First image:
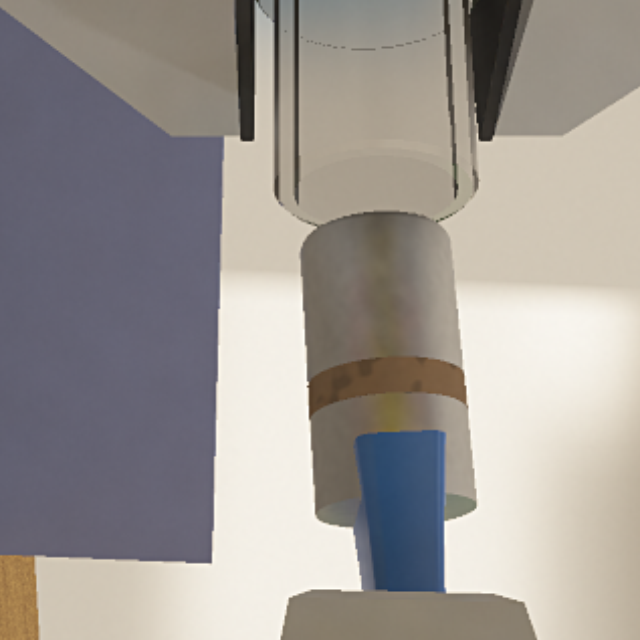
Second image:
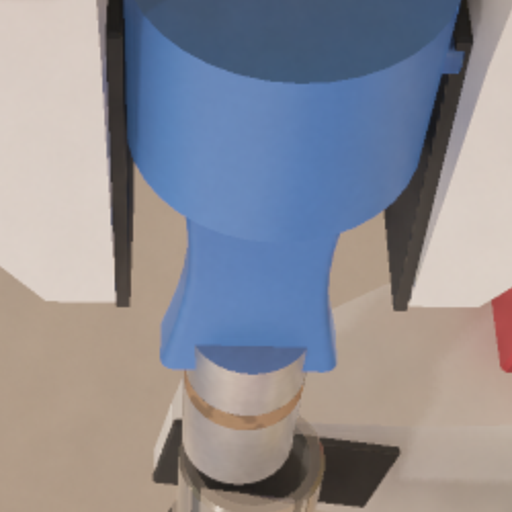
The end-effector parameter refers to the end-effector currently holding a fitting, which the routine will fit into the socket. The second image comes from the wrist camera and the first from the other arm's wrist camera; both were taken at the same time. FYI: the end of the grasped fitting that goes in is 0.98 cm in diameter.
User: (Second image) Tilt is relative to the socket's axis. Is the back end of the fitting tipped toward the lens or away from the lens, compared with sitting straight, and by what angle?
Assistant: Toward the lens, 2.7°
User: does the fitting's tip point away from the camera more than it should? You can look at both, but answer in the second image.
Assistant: yes
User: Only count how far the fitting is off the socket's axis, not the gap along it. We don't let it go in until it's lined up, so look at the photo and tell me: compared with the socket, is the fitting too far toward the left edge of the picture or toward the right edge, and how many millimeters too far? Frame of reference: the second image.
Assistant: Toward the left edge, 1.5 mm
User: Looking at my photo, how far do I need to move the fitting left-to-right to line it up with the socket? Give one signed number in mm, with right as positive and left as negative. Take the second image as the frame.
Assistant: +1.5 mm
